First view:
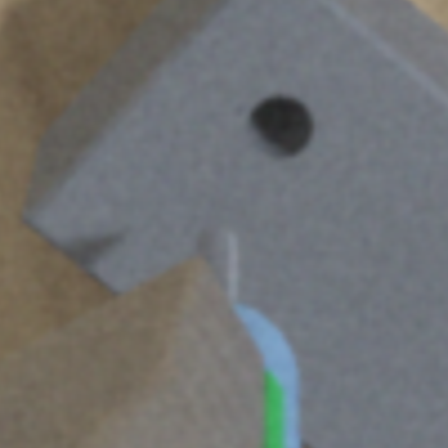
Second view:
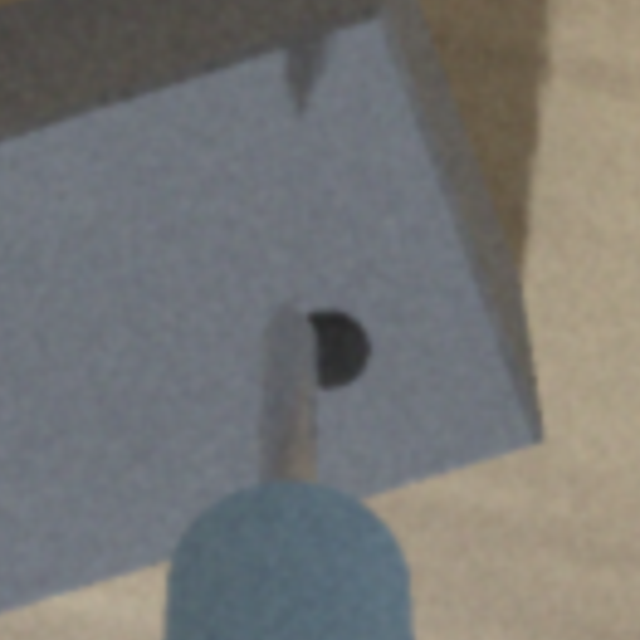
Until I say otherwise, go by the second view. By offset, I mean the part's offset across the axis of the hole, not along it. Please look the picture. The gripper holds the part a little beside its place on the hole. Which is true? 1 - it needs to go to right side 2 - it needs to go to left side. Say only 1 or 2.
1

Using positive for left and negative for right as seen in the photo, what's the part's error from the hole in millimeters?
+1.9 mm

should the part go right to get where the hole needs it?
yes

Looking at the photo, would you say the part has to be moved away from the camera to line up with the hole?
Yes

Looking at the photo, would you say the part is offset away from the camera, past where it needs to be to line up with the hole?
No

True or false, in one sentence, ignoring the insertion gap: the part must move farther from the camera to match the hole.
True, it must move farther from the camera.
